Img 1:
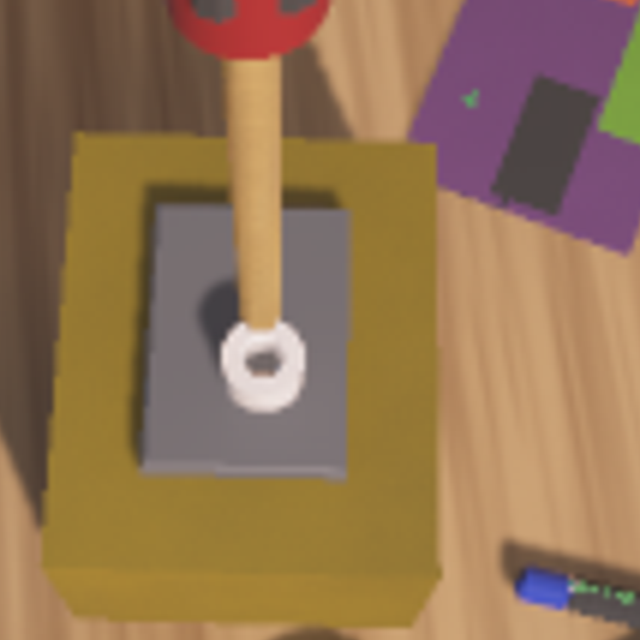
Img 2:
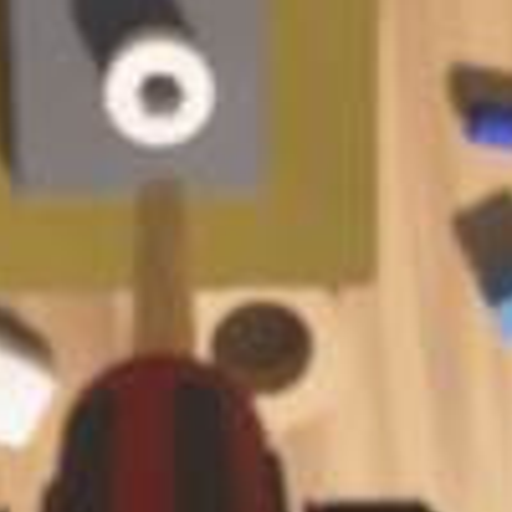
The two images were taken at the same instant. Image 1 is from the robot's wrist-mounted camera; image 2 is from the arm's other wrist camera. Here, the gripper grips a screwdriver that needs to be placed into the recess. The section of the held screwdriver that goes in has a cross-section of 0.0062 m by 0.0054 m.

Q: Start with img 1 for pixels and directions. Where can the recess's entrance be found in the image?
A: (263, 356)
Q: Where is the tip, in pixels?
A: (261, 315)
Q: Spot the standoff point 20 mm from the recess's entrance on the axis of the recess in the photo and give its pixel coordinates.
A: (263, 314)
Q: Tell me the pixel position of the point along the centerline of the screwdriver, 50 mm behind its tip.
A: (254, 138)
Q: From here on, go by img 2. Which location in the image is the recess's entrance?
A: (159, 93)
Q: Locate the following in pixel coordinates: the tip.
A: (162, 198)
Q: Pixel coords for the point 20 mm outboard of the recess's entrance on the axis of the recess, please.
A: (162, 138)
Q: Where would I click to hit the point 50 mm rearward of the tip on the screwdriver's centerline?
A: (163, 336)
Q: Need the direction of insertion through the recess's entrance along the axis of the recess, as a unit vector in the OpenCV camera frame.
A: [0.03, -0.27, 0.96]
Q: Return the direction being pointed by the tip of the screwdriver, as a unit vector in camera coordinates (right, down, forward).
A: [0.05, -0.21, 0.98]
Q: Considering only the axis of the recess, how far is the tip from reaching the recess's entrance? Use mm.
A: 30.5 mm
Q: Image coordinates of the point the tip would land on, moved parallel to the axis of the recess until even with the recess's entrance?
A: (157, 124)
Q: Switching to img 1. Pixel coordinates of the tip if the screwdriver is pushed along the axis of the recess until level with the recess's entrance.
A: (260, 380)
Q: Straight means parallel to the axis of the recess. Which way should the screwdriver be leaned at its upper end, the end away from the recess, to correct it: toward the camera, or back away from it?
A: Toward the camera
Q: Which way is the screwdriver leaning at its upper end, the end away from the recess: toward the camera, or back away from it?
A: Back away from it
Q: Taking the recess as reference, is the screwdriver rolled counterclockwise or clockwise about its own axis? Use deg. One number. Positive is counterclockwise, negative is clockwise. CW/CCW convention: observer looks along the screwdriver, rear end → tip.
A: 1
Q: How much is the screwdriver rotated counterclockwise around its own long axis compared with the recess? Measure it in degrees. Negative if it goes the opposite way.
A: 1
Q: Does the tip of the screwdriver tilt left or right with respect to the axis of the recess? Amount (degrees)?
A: right, 1°
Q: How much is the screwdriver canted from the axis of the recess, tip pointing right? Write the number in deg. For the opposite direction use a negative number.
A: 1
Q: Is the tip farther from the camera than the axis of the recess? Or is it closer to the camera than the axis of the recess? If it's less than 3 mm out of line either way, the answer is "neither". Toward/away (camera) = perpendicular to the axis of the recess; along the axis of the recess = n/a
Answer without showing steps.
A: closer
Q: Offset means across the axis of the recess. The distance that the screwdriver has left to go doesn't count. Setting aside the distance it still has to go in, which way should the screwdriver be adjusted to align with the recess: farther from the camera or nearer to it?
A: Farther
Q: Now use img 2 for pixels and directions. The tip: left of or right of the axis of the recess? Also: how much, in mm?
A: left, 0.5 mm
